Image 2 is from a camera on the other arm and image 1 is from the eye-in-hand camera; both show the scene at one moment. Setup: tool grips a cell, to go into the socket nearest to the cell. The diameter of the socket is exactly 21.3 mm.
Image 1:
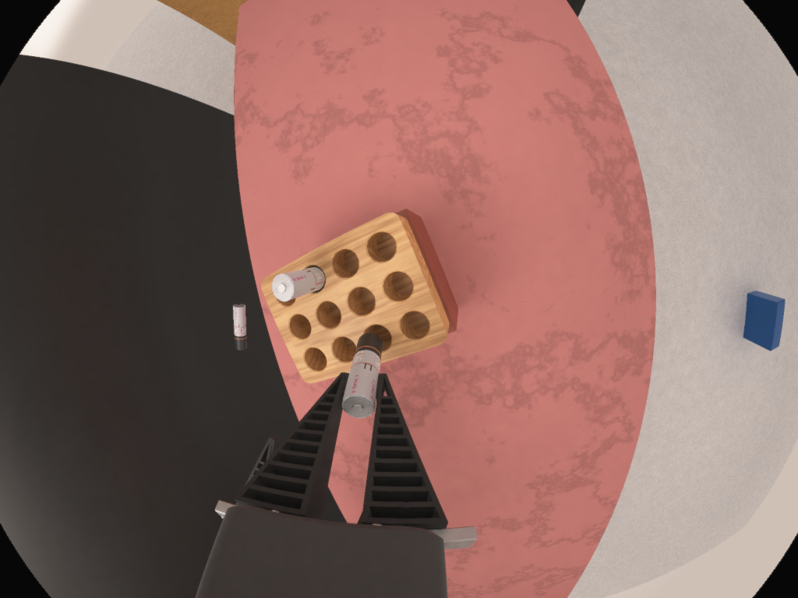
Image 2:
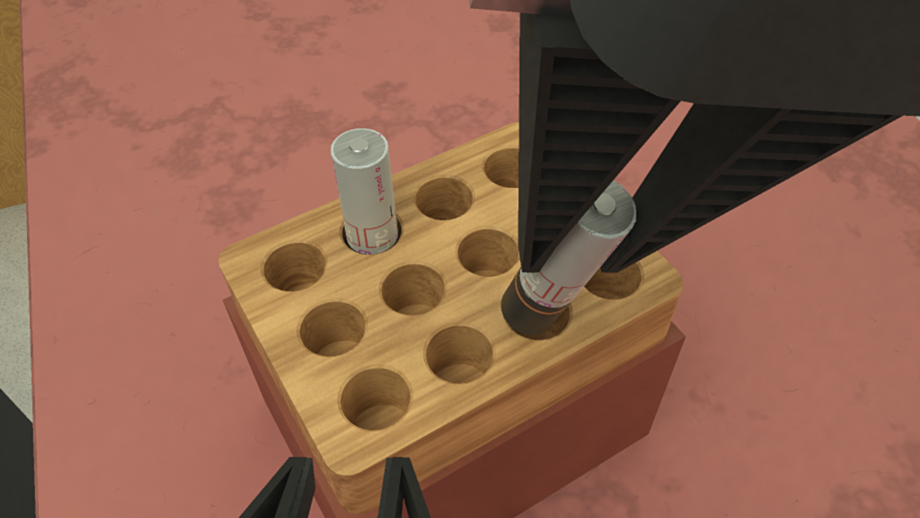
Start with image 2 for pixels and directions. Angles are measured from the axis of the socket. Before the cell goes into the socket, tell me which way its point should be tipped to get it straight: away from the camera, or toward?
Toward
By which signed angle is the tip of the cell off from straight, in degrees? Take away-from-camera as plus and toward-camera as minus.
+9°
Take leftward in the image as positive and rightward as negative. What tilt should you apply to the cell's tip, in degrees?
-14°
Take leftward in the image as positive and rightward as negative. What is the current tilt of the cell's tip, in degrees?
14°
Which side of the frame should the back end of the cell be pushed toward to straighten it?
Left
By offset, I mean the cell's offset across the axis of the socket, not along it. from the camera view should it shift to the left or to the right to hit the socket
to the right
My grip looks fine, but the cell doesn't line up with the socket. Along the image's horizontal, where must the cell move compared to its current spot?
To the right of it.
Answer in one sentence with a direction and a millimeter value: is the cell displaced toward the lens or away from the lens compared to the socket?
It is displaced 3 mm toward the lens.
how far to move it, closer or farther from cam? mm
farther, 3 mm
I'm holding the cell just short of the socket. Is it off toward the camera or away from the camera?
It's off toward the camera.
